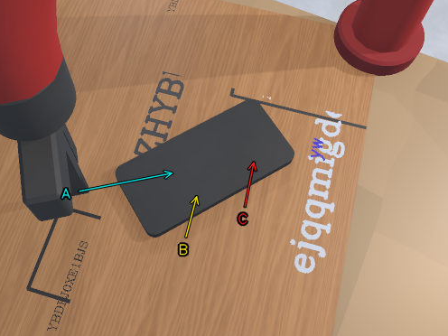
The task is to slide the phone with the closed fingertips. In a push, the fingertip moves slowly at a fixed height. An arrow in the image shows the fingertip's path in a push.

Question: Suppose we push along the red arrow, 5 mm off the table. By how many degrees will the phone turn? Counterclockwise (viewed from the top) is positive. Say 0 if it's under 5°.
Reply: 16
